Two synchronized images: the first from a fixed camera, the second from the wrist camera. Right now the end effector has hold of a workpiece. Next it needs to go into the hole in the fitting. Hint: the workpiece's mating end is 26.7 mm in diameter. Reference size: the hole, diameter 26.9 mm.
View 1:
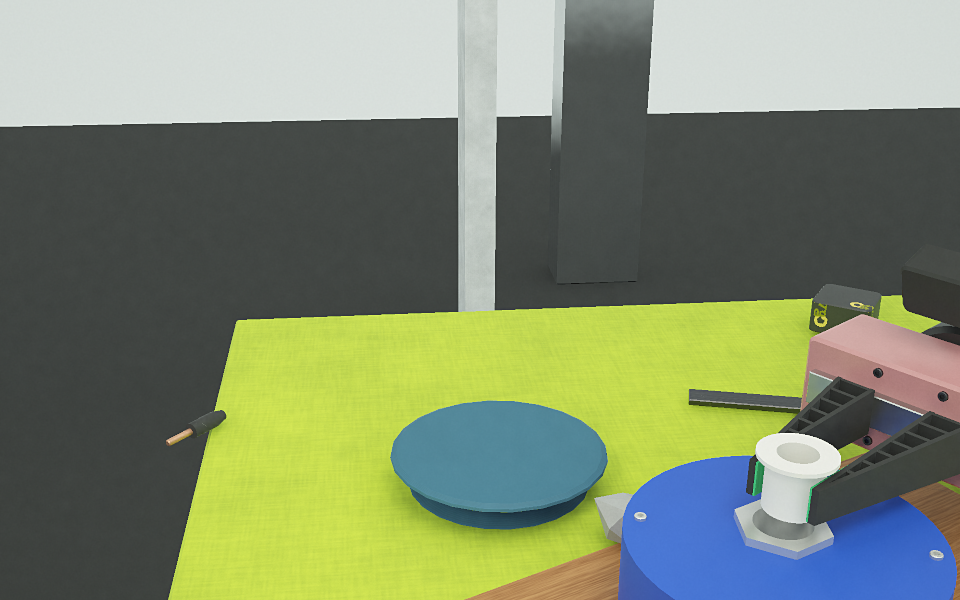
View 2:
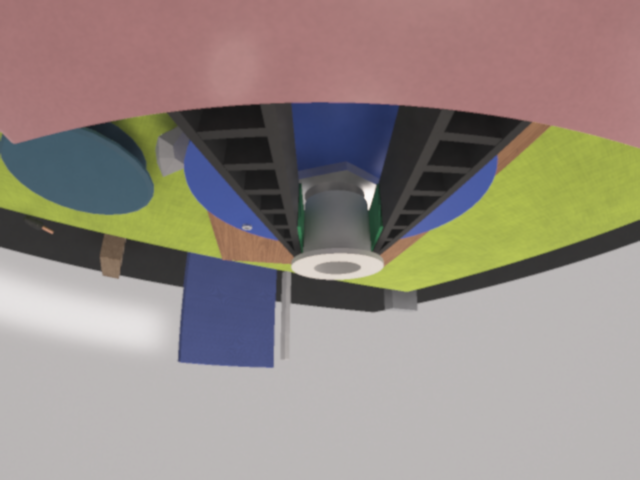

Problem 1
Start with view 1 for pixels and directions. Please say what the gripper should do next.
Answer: Move the workpiece 2.6 mm left and 3.7 mm towards the camera. Then guide it straight in.
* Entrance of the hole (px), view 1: [783, 522]
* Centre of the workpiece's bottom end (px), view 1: [791, 506]
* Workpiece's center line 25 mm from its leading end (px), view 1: [797, 457]
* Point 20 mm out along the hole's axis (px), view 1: [788, 483]
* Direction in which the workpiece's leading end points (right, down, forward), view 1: [0.00, 0.93, 0.38]
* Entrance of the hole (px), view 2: [334, 197]
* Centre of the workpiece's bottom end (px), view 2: [336, 205]
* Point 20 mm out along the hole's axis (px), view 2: [335, 239]
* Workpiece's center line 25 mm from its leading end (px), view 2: [337, 262]
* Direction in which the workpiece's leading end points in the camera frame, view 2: [0.00, -0.93, 0.36]
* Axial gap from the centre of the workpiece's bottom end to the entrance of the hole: 6.7 mm
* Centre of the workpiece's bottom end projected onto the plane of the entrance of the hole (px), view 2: [335, 192]
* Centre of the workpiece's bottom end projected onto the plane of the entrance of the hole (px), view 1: [789, 519]
